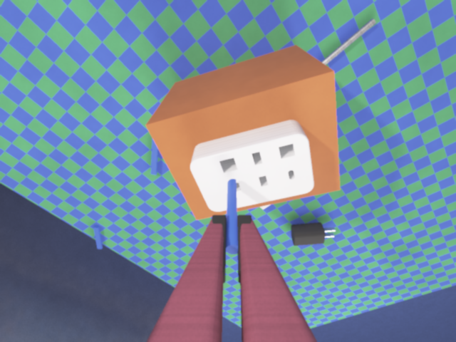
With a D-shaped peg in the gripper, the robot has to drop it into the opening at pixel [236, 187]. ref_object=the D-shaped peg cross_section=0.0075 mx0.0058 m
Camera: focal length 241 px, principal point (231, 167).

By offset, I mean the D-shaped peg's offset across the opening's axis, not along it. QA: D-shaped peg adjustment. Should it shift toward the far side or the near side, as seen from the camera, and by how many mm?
Far side, 6.8 mm
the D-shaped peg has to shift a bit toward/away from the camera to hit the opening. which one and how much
away, 6.8 mm
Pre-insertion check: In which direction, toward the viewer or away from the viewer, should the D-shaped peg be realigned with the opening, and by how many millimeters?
Away from the viewer, 6.8 mm
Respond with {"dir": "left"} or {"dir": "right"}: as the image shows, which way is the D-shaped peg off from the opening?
{"dir": "left"}
